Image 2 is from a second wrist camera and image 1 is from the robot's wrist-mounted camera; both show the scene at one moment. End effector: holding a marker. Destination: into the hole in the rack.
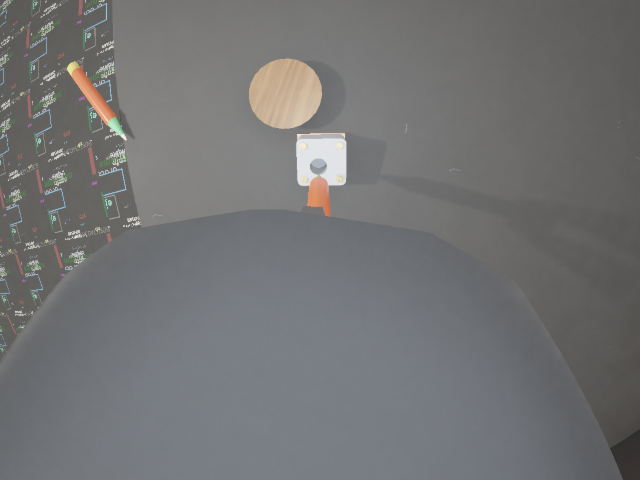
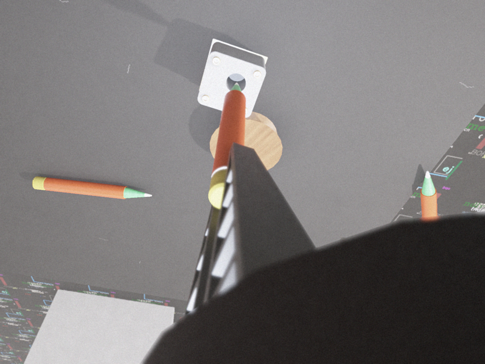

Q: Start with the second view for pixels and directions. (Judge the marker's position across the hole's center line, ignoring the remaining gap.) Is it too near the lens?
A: Yes

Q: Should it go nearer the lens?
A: No
